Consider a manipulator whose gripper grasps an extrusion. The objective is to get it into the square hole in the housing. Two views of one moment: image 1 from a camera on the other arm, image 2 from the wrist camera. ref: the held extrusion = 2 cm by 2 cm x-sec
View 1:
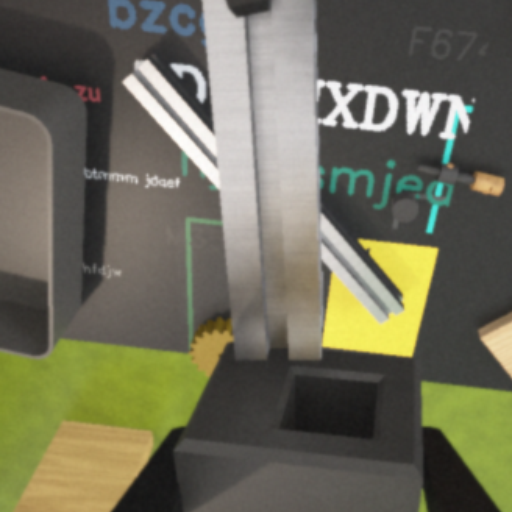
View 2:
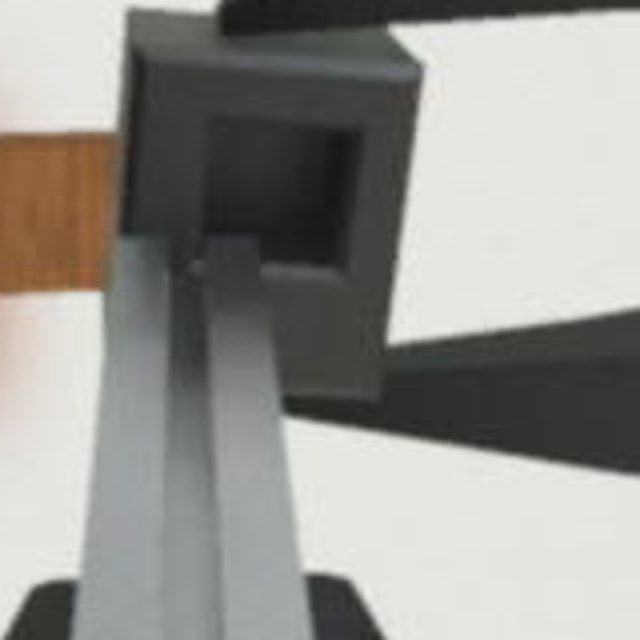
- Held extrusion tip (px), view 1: (281, 339)
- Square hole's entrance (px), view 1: (331, 399)
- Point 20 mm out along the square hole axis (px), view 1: (333, 326)
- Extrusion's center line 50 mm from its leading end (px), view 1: (270, 133)
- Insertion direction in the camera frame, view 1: [0.00, 0.88, 0.47]
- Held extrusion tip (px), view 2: (187, 303)
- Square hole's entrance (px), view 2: (275, 200)
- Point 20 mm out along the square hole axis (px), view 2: (294, 243)
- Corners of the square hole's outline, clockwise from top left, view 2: (211, 125), (354, 135), (337, 271), (197, 263)
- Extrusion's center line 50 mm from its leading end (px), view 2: (189, 476)
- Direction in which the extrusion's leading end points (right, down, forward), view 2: [-0.03, -0.34, 0.94]
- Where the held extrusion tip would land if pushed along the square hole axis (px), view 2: (183, 285)
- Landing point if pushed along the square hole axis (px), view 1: (282, 364)
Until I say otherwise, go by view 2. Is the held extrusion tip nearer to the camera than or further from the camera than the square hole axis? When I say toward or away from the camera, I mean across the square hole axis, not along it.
Further
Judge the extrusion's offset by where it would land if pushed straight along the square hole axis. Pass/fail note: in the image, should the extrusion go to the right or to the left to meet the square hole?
To the right
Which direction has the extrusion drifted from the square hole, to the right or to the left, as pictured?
It has drifted to the left.
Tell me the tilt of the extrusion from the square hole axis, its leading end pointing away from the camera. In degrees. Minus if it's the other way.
-1
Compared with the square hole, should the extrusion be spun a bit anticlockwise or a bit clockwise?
clockwise
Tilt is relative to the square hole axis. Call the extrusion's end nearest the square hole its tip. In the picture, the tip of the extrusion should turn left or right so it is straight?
left
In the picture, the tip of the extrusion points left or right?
right
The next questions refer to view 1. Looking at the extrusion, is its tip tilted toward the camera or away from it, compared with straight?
toward
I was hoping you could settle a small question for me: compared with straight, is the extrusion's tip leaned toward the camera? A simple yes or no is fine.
Yes
